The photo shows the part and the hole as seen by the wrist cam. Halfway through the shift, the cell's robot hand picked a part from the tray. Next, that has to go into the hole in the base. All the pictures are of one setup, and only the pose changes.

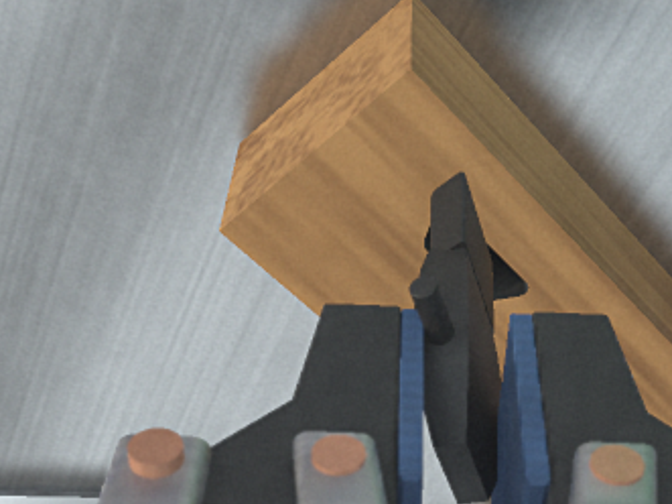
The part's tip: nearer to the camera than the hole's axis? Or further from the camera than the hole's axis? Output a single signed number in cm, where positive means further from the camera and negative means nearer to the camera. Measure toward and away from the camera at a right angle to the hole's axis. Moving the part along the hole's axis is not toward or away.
-1.15
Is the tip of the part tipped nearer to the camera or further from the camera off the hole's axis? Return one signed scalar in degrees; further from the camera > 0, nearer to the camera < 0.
-12
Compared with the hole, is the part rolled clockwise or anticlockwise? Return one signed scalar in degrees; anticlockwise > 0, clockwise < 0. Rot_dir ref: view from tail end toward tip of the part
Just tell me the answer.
-27
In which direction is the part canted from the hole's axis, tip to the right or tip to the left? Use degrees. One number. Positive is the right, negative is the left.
2
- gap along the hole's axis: 0.87 cm

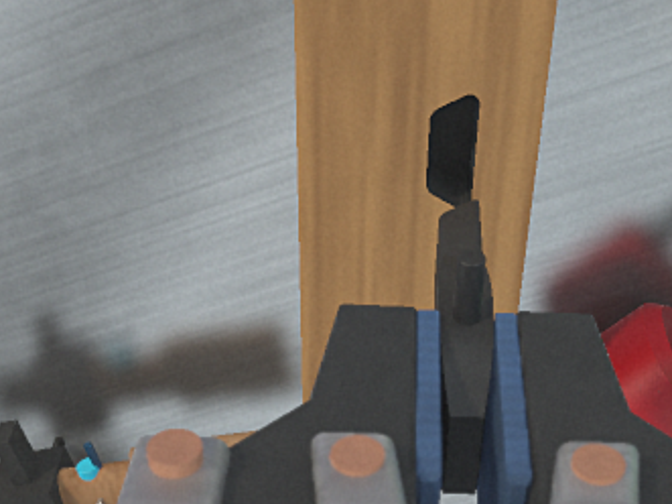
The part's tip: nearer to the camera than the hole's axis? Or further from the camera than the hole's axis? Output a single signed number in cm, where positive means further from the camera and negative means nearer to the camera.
0.00
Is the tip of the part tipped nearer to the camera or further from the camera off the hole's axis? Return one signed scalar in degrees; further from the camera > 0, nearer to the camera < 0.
0
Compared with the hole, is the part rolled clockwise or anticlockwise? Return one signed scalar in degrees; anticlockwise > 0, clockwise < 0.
0
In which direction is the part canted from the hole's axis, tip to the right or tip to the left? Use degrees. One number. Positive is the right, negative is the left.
0
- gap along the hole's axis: 2.42 cm

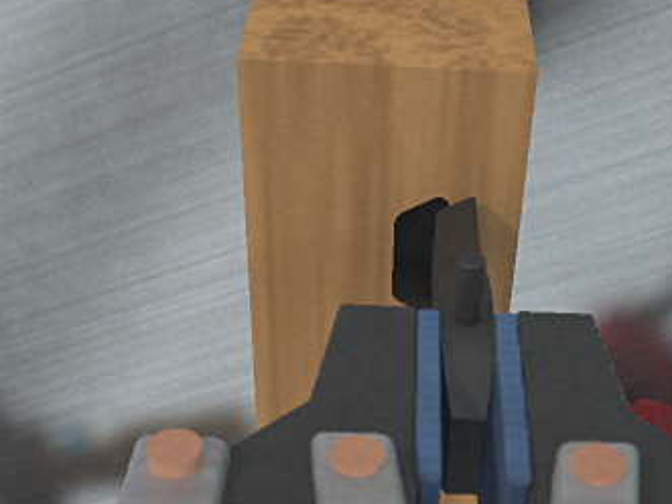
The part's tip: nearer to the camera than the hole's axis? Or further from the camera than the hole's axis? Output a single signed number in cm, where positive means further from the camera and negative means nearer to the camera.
-0.18
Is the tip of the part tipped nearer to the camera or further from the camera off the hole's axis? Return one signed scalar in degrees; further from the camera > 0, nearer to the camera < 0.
-1
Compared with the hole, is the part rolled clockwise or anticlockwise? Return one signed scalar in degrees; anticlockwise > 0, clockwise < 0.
0
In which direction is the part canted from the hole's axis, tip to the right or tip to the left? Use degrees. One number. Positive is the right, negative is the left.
-1
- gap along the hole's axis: 0.08 cm

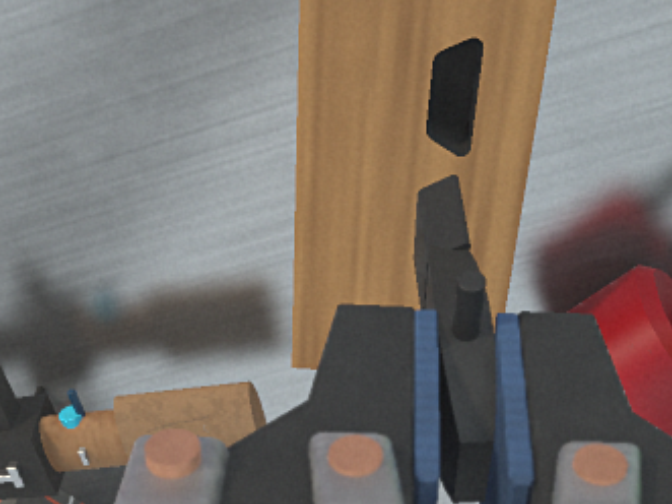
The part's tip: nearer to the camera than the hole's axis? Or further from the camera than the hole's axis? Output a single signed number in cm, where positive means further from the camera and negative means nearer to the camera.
0.13
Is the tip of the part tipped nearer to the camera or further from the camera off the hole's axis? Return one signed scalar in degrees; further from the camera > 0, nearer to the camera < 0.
-11
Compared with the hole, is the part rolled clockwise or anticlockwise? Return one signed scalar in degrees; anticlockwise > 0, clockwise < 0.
3
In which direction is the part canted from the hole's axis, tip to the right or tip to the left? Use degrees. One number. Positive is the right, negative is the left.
-5
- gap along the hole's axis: 2.93 cm

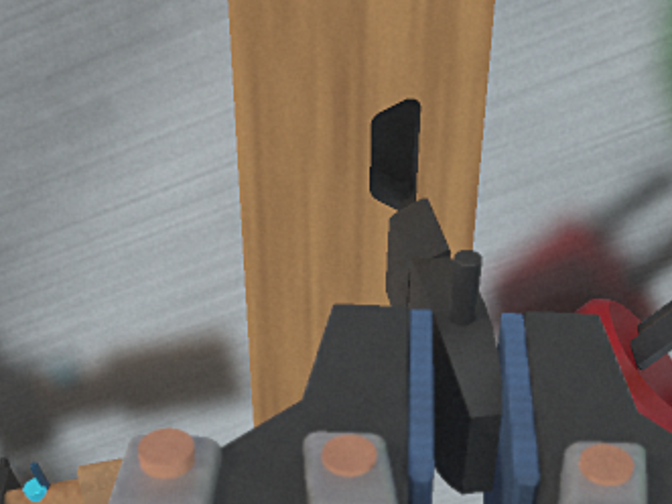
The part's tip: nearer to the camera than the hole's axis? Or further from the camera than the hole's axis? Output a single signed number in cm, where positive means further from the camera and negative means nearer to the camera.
-0.02
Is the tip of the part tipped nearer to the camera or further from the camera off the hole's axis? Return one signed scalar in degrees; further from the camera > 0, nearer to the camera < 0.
-1
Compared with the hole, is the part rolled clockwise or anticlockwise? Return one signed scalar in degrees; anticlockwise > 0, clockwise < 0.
-1
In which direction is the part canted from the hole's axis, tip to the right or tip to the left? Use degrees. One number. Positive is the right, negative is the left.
-9
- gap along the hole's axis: 2.32 cm

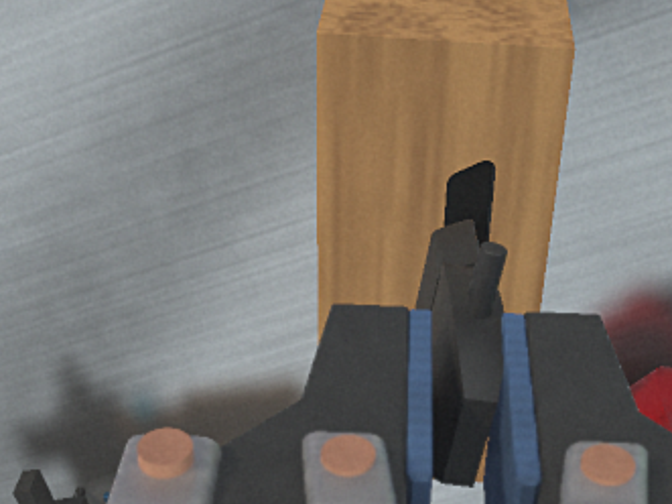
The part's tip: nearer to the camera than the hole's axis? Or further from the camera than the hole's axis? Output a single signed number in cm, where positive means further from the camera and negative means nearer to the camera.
-0.45
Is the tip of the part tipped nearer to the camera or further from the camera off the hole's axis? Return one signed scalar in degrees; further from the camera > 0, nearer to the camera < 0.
4
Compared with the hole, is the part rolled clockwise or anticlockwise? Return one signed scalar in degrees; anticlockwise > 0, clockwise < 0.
-9
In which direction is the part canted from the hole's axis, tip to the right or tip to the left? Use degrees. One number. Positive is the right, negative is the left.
-5
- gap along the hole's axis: 2.20 cm
